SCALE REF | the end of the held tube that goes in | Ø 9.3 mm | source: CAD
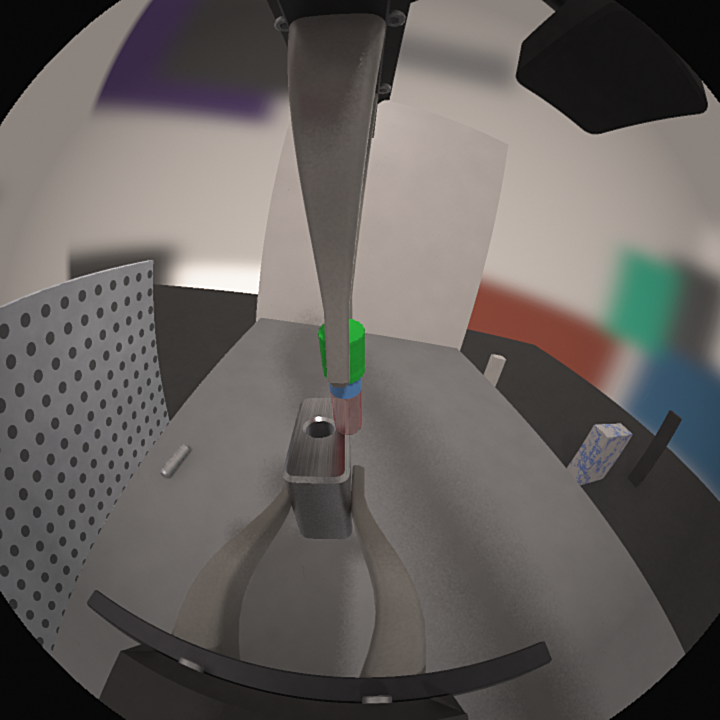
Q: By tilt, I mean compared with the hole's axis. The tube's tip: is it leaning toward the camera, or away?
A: away
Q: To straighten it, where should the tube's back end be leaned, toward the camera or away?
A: It should be leaned away from the camera.
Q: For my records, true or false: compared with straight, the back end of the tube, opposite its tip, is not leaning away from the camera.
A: True
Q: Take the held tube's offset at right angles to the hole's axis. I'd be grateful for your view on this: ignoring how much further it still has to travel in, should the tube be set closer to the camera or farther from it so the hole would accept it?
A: farther
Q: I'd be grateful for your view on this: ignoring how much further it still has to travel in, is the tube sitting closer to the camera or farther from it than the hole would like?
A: closer
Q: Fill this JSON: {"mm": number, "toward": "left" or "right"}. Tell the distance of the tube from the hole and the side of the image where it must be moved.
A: {"mm": 10, "toward": "left"}
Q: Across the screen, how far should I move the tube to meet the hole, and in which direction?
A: 10 mm to the left
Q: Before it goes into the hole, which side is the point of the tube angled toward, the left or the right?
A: It's angled toward the right.
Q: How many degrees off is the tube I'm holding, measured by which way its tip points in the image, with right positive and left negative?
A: 3.0°
